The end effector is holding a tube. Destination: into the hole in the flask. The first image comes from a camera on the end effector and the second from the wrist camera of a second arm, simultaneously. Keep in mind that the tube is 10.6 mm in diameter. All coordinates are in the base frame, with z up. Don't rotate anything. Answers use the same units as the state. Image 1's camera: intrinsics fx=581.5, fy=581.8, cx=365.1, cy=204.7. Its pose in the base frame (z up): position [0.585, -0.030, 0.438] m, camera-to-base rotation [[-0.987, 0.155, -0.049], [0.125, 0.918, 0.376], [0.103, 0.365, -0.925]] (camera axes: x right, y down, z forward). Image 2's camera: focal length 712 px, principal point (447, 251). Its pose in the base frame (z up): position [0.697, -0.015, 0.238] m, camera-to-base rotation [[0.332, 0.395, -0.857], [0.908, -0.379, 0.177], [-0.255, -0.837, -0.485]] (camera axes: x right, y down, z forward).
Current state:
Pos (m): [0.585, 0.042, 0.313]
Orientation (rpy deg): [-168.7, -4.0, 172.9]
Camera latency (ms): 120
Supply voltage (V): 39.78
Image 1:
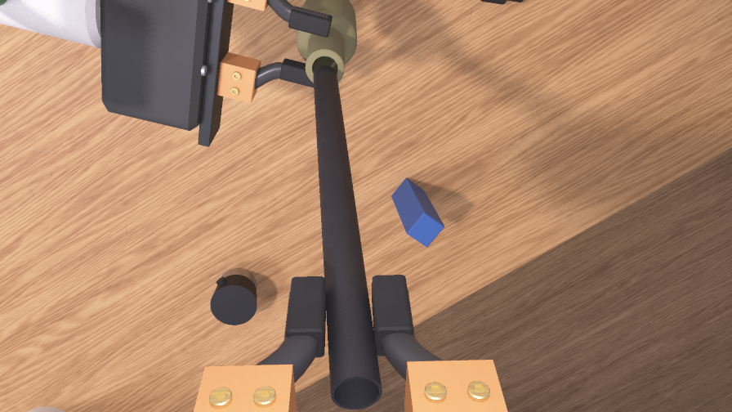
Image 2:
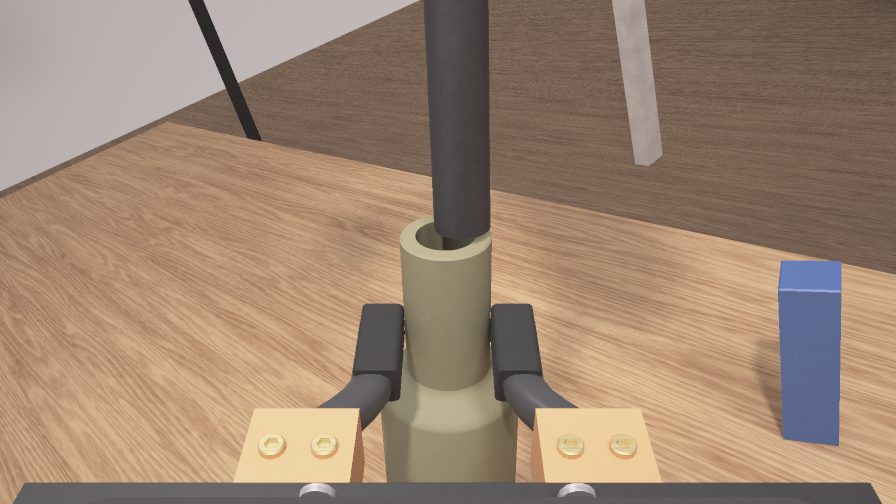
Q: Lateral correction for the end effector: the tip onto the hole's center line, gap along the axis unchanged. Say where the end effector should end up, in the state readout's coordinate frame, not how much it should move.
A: [0.585, 0.039, 0.314]
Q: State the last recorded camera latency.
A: 120 ms
